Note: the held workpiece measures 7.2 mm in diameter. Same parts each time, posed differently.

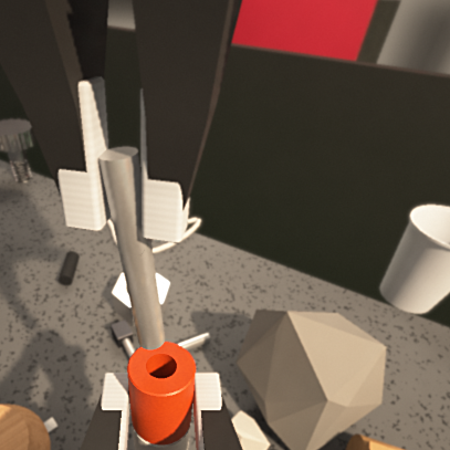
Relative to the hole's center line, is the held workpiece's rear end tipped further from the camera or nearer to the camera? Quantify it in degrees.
nearer, 1°

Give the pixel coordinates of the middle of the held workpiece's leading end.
(151, 339)

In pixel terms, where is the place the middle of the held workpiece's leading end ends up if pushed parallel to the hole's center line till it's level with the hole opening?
(152, 363)

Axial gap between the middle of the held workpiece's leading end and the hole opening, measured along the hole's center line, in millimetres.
10 mm

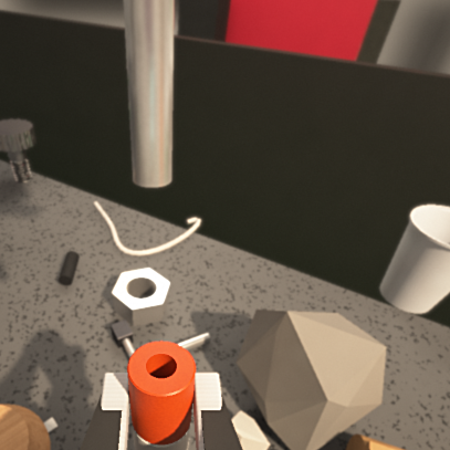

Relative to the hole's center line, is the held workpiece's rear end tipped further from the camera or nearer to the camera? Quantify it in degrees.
0°

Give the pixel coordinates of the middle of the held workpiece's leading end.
(152, 180)

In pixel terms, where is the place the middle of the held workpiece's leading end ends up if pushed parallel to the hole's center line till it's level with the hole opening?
(155, 368)

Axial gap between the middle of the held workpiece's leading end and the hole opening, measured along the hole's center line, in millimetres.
54 mm

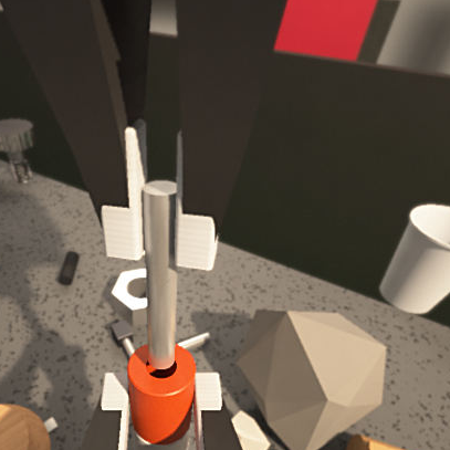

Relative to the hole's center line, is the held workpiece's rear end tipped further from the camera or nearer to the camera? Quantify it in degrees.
0°

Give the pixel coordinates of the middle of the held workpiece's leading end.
(161, 358)

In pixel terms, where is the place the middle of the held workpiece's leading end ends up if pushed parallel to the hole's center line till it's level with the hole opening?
(161, 365)

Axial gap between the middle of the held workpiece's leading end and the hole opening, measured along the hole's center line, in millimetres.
3 mm

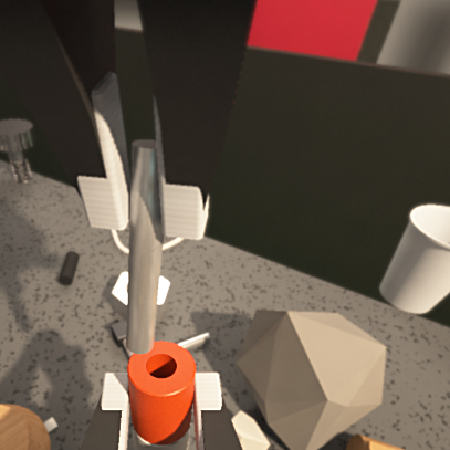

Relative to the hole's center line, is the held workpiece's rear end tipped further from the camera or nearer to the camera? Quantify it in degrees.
further, 3°

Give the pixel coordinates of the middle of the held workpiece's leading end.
(139, 343)

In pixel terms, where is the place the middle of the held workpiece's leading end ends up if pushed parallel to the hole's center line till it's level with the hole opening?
(141, 371)

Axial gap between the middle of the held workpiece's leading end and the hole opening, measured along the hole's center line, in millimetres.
11 mm

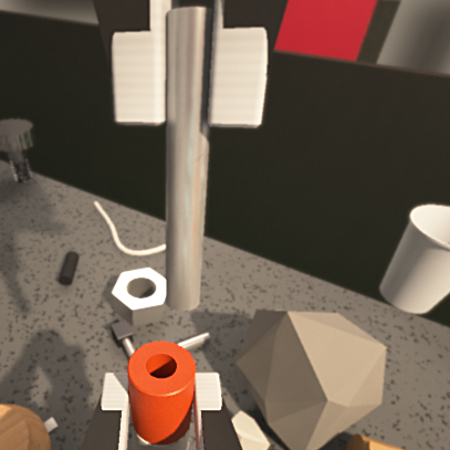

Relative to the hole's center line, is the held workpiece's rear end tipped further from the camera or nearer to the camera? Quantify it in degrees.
further, 8°

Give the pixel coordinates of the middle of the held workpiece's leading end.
(182, 301)

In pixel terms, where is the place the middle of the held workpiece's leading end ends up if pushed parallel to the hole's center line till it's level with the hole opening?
(178, 389)

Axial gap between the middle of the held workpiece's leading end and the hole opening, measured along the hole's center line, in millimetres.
30 mm

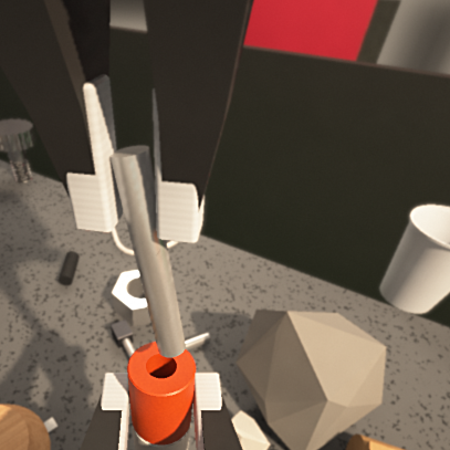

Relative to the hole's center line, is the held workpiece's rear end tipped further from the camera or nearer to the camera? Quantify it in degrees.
further, 3°

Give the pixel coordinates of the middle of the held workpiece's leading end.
(171, 346)

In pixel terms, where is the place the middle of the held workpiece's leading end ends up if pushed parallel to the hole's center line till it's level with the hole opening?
(171, 373)

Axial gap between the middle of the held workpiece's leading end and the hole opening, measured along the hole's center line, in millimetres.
10 mm

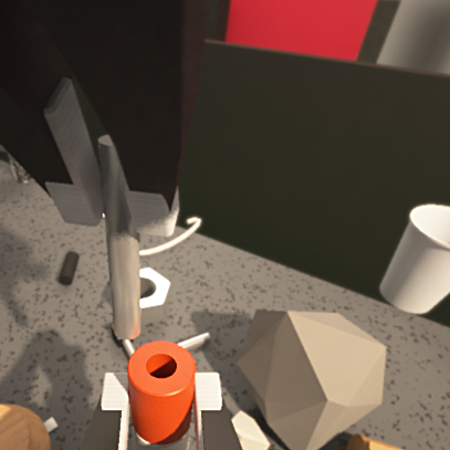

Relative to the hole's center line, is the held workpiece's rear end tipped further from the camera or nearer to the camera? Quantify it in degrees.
nearer, 2°

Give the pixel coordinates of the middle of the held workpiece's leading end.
(127, 329)

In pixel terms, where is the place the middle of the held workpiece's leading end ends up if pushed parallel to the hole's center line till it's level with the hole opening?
(129, 358)

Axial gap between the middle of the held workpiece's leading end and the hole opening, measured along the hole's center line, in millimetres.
11 mm

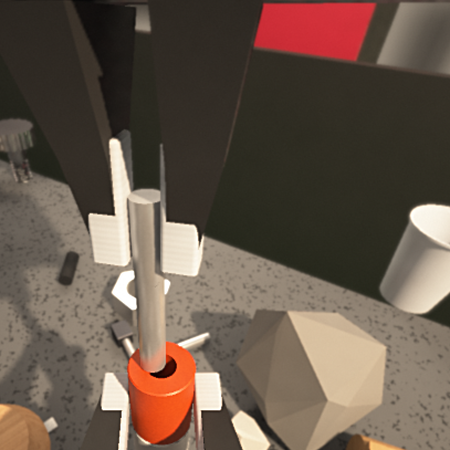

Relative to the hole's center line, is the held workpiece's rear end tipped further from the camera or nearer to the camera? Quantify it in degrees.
0°

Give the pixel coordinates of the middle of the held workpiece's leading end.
(152, 361)

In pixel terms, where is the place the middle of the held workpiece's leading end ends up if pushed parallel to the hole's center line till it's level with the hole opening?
(153, 363)

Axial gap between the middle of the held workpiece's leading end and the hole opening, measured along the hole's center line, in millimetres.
1 mm
